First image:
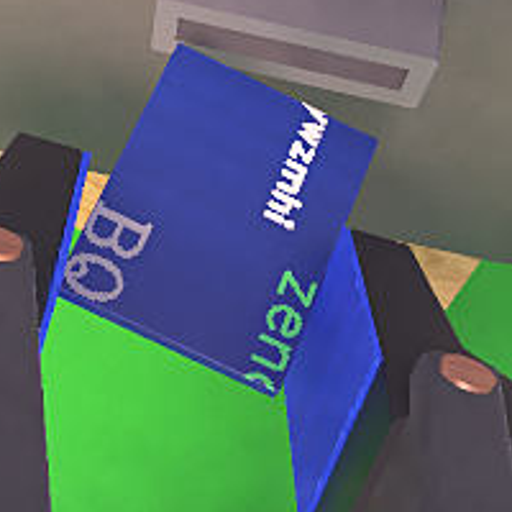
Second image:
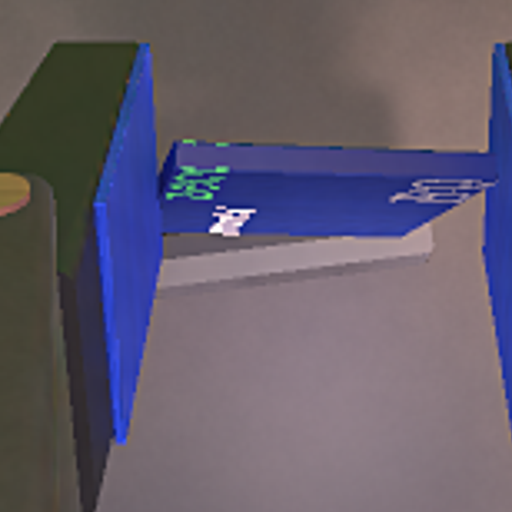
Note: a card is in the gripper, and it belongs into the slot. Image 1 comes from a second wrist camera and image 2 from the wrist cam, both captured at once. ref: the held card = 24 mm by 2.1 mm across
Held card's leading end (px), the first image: [276, 95]
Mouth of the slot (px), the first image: [291, 55]
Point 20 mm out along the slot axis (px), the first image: [261, 207]
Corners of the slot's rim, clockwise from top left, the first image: [178, 17], [409, 69], [399, 91], [175, 40]
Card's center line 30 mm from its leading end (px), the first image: [172, 326]
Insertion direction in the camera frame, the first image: [0.19, -0.89, 0.43]
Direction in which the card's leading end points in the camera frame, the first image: [0.36, -0.83, 0.43]
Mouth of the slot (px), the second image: [267, 225]
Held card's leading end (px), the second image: [273, 223]
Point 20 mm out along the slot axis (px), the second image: [257, 194]
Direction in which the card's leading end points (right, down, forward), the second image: [-0.19, 0.16, 0.97]
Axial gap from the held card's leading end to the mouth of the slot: 6.3 mm
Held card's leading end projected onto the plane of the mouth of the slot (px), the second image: [275, 232]
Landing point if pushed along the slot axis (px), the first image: [285, 49]
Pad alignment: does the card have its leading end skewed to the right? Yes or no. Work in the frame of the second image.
No
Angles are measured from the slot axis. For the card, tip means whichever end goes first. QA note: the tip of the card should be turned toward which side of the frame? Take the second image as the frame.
Right
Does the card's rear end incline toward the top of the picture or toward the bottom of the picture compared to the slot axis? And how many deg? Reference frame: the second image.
Up, 1°
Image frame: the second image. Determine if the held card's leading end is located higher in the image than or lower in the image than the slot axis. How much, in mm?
Lower, 0.7 mm
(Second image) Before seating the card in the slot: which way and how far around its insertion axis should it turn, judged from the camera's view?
counterclockwise 8°
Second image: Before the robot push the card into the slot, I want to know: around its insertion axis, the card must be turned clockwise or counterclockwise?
Counterclockwise
